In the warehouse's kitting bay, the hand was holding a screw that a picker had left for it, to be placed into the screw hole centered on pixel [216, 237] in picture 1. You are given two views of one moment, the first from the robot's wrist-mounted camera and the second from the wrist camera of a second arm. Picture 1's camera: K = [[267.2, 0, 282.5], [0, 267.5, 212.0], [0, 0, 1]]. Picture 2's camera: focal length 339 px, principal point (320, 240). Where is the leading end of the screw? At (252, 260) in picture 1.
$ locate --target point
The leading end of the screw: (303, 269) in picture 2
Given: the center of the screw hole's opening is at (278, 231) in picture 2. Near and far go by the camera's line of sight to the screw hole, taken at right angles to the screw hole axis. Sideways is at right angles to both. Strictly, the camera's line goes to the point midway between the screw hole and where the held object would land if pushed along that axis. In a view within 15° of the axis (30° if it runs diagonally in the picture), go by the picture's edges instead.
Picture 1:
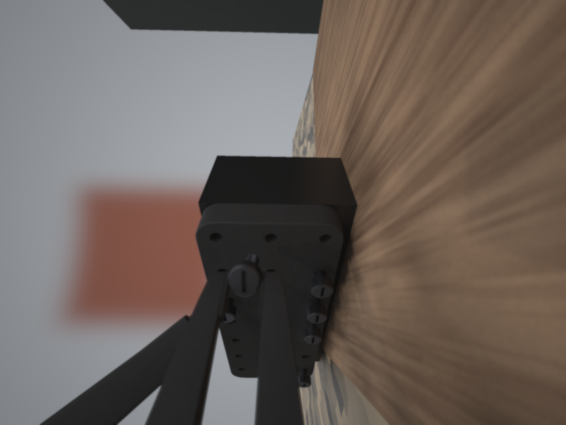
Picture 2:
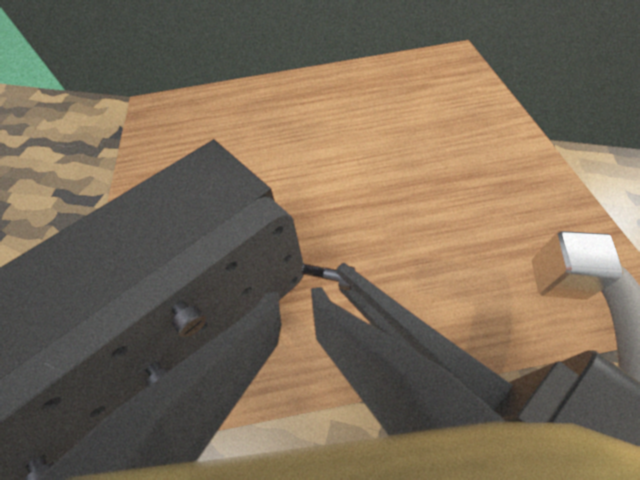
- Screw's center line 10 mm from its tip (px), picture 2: (323, 272)
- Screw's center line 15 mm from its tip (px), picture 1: (247, 272)
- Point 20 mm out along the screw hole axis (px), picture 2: (307, 258)
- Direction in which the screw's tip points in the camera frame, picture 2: [-0.96, -0.17, 0.21]
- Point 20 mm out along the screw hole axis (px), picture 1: (206, 271)

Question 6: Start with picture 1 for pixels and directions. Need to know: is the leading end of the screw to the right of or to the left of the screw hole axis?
Right
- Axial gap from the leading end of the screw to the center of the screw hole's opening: 13.8 mm
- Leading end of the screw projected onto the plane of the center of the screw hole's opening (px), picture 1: (255, 237)
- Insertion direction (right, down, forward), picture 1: [0.00, -0.64, 0.77]
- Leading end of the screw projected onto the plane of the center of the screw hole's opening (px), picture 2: (285, 251)

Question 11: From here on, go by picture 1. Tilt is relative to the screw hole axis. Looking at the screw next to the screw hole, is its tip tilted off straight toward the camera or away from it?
Its tip is tilted off away from the camera.

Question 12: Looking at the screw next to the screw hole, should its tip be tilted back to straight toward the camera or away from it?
Its tip should be tilted back toward the camera.

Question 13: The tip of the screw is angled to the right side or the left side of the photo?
It is angled to the right side.

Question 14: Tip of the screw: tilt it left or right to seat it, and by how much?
Left by 8°

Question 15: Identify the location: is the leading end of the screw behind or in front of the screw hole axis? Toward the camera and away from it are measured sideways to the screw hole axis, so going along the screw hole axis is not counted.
In front

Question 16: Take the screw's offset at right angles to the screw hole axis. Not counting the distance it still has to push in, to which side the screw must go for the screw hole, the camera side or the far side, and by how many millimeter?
To the far side, 4.6 mm.
